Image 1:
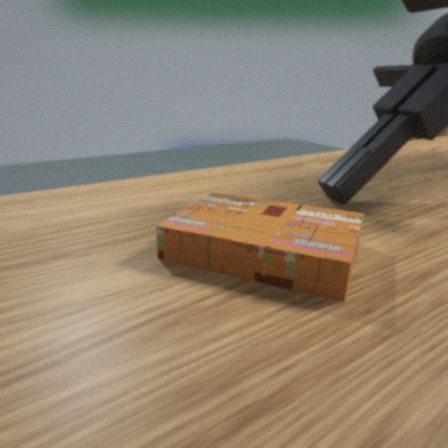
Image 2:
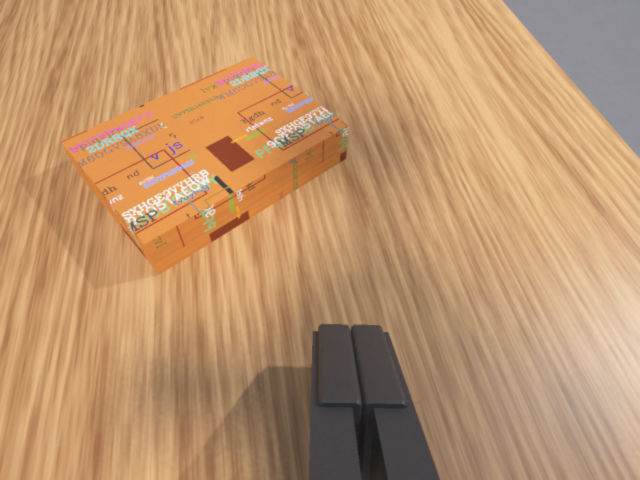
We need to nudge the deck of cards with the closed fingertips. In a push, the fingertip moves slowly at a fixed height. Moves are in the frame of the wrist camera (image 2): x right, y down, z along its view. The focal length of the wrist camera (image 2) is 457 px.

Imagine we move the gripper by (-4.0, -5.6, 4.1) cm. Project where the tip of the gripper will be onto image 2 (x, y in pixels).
(233, 175)

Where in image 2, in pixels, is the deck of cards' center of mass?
(212, 150)

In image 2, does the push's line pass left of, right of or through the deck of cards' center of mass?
Through it

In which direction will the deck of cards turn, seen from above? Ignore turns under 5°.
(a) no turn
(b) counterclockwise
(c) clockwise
a

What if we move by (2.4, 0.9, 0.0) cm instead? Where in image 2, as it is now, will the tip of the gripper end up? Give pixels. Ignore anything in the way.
(435, 388)
